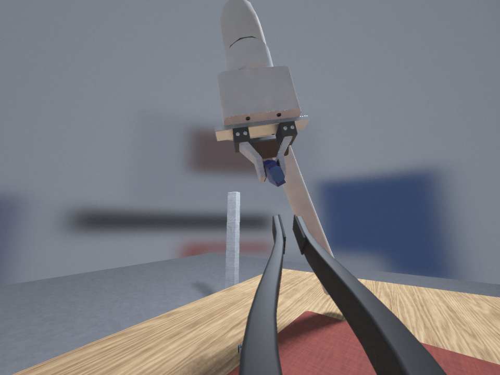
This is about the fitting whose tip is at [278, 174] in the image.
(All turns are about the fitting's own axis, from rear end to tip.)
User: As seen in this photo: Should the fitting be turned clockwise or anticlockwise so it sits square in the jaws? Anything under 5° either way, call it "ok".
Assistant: clockwise
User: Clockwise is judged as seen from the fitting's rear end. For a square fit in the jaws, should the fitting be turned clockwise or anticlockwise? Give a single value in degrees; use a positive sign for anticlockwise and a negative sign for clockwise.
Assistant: 19.7
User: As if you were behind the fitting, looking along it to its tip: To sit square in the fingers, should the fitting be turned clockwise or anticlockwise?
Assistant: anticlockwise
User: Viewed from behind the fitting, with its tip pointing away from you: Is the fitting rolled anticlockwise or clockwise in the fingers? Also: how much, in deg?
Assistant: clockwise, 19.7°
